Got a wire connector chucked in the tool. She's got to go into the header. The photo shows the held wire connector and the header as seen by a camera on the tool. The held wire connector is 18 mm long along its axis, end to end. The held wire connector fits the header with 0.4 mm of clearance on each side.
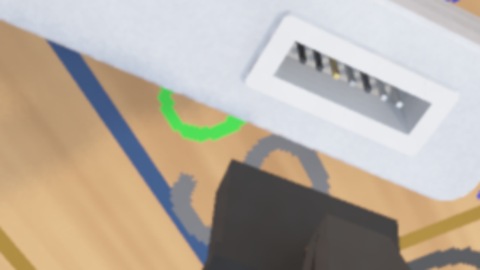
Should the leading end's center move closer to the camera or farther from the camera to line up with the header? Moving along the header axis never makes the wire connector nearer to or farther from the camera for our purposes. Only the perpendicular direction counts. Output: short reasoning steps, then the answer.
Leading end at (307, 204), header at (354, 90)
Gap along the axis ≈ 24.1 mm
Pushed straight in, it lands at (286, 86)
Its miss has a component of 18.2 px closer to the camera
Scale that way ≈ 6.48 px/mm
Offset = 18.2 / 6.48 = 2.8 mm
=> farther
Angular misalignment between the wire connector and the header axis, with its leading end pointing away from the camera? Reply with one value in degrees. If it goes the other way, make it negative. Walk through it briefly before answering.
If it were straight, the wire connector would be seen about 40° from end-on
It's seen about 36° from end-on
Its tail end leans 40 - 36 = 4° closer to the camera, so its leading end points farther from the camera
=> +4
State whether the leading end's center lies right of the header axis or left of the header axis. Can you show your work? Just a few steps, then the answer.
Leading end at (307, 204), header at (354, 90)
Gap along the axis ≈ 24.1 mm
Pushed straight in, it lands at (286, 86)
Its miss has a component of 65.4 px left
Scale that way ≈ 7.71 px/mm
Offset = 65.4 / 7.71 = 8.5 mm
=> left
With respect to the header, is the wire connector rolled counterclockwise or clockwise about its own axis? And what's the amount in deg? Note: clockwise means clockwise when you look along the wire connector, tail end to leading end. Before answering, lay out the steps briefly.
Across its leading end, its midline runs from (223, 173) to (387, 234)
Matched to the header, that would run from (228, 166) to (383, 241)
So it's rolled about 6° counterclockwise
=> counterclockwise, 6°
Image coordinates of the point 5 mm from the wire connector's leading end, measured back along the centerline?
(306, 231)
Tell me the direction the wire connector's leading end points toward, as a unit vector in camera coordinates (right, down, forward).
[0.02, -0.66, 0.75]
